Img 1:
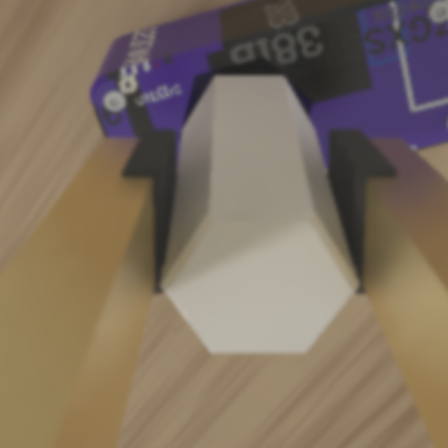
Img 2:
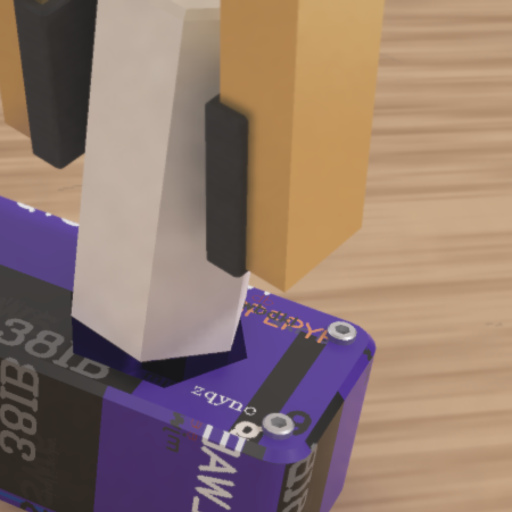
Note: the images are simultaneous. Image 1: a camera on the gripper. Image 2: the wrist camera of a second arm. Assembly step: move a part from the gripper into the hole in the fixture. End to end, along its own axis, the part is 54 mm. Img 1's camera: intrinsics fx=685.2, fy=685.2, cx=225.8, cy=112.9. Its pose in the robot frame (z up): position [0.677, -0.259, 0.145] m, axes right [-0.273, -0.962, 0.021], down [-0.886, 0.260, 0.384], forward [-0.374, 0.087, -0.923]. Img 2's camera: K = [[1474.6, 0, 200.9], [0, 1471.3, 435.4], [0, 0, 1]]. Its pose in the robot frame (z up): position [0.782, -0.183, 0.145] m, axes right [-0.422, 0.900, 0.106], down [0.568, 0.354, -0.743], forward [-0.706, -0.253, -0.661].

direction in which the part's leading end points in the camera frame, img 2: [-0.13, 0.73, 0.67]
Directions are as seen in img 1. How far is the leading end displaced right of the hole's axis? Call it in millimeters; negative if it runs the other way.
0.4
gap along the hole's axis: 1.8 mm
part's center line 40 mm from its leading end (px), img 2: [192, 67]
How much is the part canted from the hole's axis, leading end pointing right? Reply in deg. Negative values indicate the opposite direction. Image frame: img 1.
1.2
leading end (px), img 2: [159, 311]
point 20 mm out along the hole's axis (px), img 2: [170, 210]
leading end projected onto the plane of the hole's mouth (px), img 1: [248, 124]
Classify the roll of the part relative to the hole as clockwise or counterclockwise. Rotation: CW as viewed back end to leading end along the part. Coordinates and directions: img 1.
clockwise
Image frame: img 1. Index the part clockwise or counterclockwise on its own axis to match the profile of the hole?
counterclockwise
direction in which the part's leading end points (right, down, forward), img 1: [0.00, -0.39, 0.92]
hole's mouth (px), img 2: [157, 324]
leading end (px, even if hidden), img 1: [248, 127]
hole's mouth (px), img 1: [245, 120]
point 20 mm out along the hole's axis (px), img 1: [250, 163]
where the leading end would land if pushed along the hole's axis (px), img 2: [158, 321]
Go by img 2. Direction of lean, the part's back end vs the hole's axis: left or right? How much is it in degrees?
right, 1.1°
